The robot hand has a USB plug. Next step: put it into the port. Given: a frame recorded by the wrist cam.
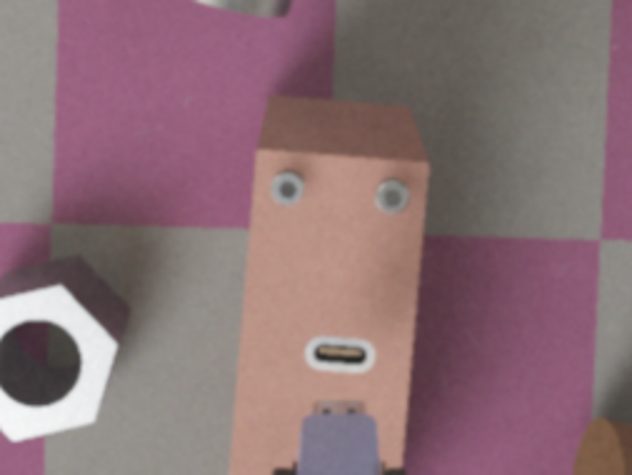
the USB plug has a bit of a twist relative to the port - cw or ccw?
ccw
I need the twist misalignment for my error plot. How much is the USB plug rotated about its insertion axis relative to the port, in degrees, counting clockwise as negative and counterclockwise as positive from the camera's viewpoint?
5°
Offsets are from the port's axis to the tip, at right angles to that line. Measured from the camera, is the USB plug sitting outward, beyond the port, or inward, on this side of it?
Outward
